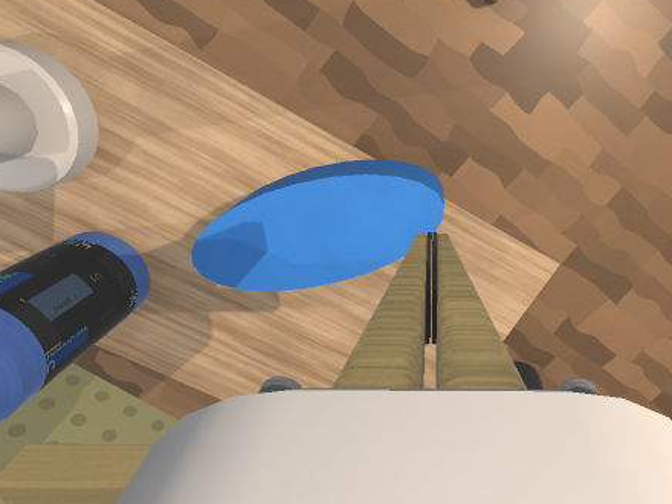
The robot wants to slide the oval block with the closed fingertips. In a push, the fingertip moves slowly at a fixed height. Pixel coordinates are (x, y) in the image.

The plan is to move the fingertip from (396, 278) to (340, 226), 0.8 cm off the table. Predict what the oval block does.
It slides along with almost no turn.
